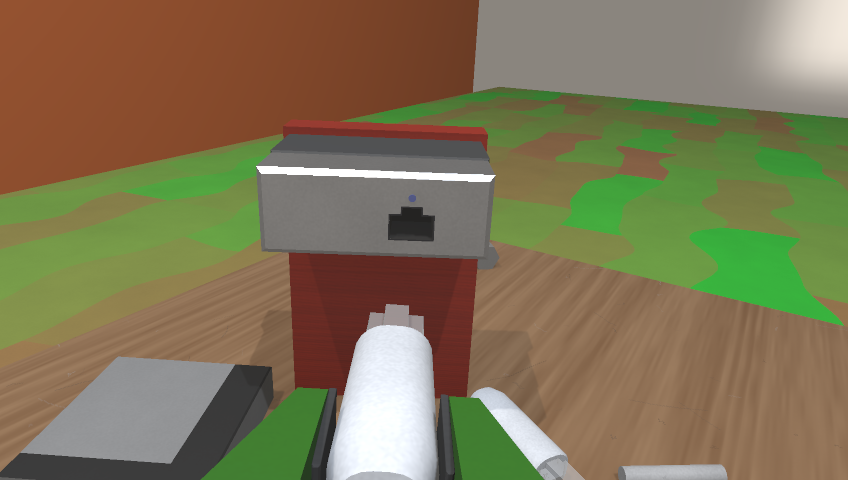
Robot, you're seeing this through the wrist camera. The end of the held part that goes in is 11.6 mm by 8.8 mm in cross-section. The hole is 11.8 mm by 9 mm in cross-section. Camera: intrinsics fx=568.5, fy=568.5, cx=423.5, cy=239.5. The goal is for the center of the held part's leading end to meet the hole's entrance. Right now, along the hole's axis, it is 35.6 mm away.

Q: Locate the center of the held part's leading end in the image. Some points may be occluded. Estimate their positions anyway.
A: [395, 327]

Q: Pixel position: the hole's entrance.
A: [411, 227]

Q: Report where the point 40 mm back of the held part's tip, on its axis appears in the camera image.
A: [386, 433]

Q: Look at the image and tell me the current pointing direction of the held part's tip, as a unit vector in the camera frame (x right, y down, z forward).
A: [-0.01, -0.25, 0.97]

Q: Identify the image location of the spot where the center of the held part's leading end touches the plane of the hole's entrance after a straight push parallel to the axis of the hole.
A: [400, 263]

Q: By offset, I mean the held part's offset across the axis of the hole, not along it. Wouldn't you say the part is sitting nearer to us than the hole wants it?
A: No

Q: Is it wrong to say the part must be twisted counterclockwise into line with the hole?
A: No

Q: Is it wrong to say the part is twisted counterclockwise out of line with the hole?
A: Yes

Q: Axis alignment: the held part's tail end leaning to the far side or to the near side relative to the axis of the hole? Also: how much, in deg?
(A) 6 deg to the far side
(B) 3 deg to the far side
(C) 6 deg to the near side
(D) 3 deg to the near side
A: C

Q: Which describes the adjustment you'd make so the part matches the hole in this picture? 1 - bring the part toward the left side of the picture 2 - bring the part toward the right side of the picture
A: 2

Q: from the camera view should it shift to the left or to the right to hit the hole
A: to the right
